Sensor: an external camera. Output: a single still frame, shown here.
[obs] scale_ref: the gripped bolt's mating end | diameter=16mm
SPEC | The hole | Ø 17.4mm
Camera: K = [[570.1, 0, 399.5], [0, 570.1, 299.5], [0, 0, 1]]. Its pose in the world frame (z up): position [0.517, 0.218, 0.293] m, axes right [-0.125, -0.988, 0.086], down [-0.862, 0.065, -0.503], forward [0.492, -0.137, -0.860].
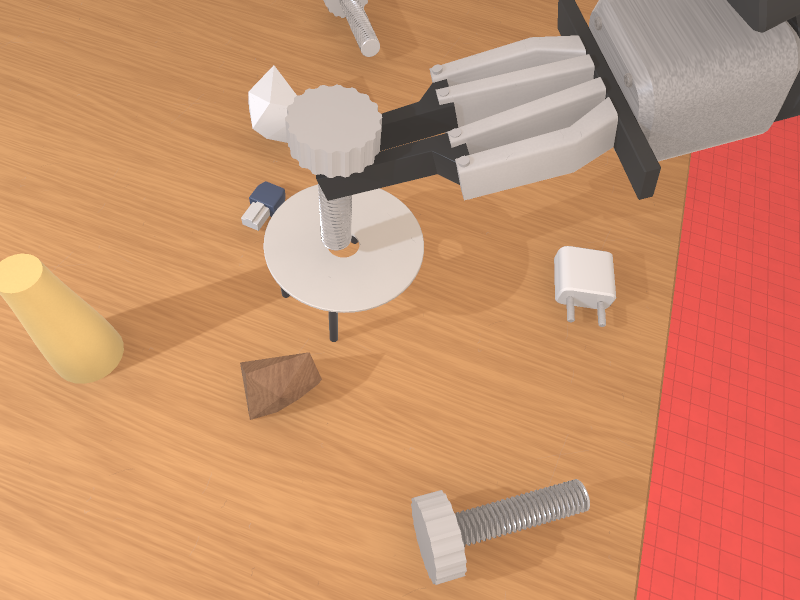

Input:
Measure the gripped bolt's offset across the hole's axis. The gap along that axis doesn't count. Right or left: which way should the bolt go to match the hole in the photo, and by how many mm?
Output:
Right, 3.7 mm
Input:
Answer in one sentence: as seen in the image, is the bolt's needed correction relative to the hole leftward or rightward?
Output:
Its needed correction is rightward.
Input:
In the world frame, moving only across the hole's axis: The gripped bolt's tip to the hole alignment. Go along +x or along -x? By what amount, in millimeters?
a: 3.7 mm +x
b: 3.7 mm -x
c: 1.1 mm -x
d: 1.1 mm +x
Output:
a
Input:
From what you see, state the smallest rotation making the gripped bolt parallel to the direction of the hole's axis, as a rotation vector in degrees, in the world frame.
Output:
[0, 0, 0]
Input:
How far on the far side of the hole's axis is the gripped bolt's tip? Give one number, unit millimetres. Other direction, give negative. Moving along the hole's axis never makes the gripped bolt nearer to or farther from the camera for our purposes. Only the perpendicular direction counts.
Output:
-4.0
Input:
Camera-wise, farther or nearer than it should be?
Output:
Nearer
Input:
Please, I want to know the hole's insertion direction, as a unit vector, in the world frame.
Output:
[0.00, 0.00, -1.00]
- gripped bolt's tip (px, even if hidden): (336, 238)
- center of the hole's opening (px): (343, 244)
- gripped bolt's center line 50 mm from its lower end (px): (335, 172)
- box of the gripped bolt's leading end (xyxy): [322, 227, 350, 250]
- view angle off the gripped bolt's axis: 35.9 degrees
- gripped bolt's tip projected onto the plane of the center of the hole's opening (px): (336, 250)
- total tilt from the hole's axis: 0.4 degrees
